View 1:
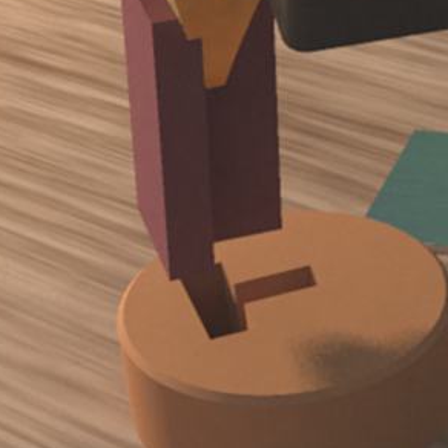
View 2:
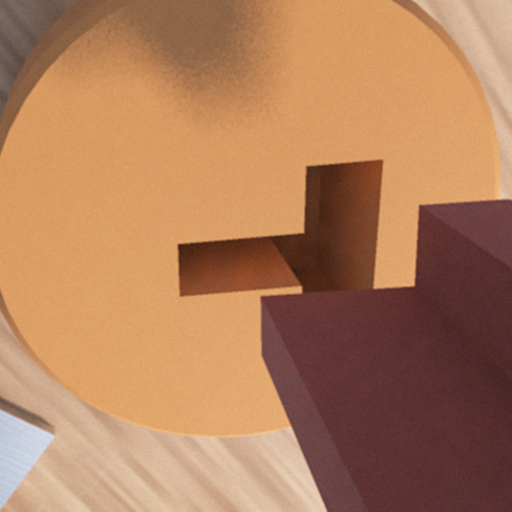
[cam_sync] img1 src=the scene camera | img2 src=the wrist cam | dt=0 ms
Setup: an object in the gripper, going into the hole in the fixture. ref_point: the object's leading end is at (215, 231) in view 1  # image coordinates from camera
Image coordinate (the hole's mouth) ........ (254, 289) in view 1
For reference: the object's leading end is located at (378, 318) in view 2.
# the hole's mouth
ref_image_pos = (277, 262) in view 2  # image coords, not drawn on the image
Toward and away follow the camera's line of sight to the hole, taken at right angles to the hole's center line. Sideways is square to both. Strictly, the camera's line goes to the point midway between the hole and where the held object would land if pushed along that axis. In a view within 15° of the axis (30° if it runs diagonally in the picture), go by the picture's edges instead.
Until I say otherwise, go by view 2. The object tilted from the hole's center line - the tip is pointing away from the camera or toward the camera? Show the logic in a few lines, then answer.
If it were straight, the object would be seen about 39° from end-on
It's seen about 33° from end-on
Its rear end leans 39 - 33 = 6° toward the camera, so its tip points away from the camera
So: away
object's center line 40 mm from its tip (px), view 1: (208, 107)
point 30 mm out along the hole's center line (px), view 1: (242, 197)
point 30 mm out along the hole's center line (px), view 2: (339, 359)
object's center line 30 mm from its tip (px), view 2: (483, 445)
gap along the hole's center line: 22.1 mm
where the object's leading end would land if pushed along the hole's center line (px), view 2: (326, 254)
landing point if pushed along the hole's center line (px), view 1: (224, 299)
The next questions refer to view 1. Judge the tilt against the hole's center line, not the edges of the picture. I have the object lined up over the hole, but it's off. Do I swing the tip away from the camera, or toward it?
Toward the camera.
